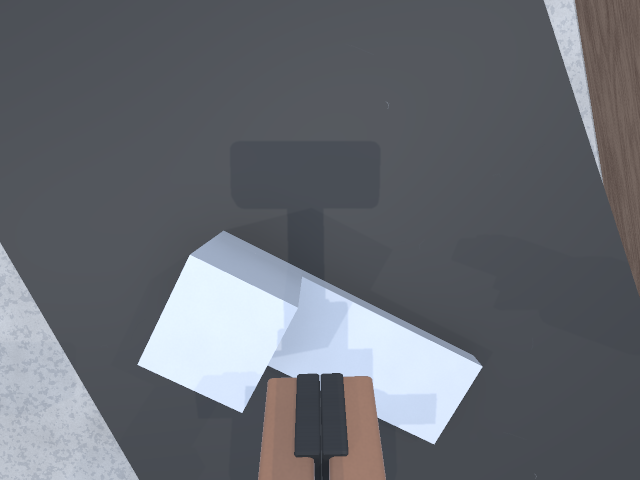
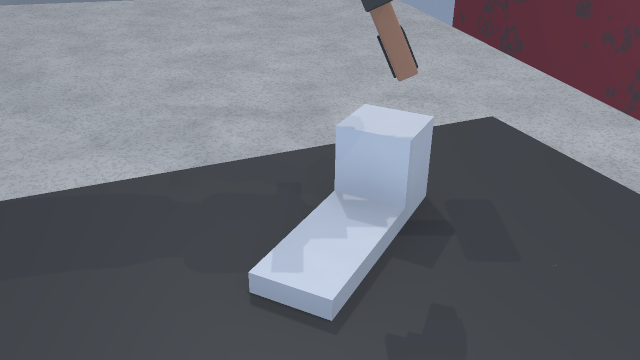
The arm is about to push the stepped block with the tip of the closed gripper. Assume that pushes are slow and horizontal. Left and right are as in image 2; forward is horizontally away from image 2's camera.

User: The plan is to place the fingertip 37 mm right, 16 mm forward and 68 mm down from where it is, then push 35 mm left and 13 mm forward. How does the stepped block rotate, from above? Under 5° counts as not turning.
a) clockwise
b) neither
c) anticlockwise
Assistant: c
